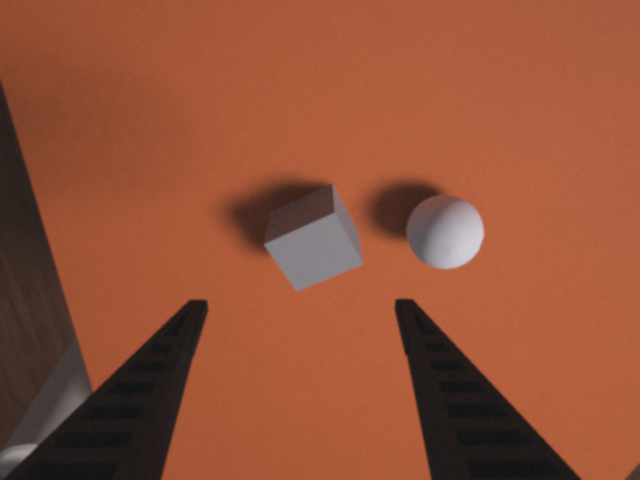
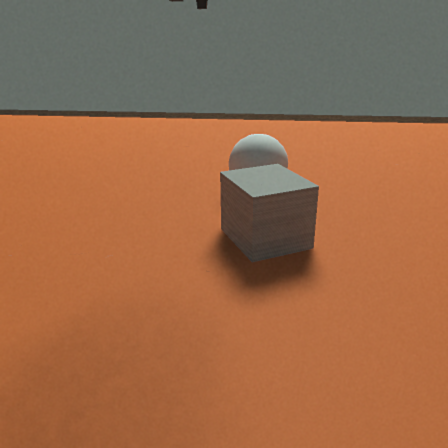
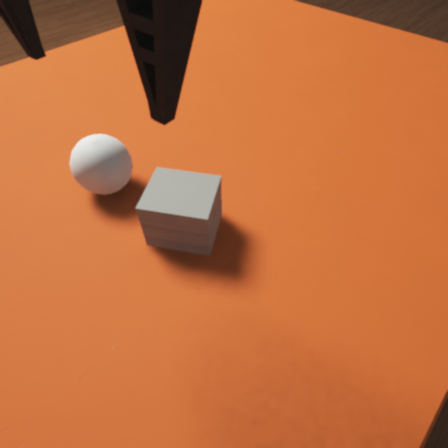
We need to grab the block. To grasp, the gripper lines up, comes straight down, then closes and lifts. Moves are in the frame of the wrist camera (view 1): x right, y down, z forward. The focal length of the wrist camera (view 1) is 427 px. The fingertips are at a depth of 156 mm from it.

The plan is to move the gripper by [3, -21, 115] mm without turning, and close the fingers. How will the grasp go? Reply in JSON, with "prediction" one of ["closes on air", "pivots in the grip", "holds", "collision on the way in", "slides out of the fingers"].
{"prediction": "holds"}

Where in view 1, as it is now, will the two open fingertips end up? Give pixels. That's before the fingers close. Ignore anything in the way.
[260, 243] and [367, 243]
